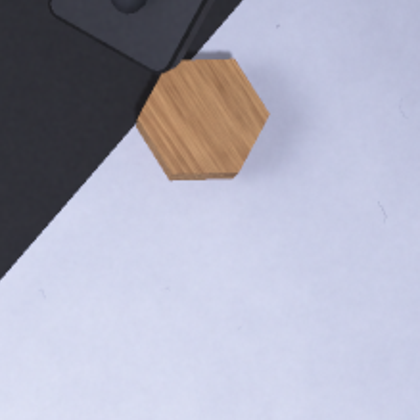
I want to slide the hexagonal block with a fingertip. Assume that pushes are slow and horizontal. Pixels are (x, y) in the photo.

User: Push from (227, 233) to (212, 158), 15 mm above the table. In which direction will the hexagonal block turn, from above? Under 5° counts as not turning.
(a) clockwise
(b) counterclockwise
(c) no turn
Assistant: c
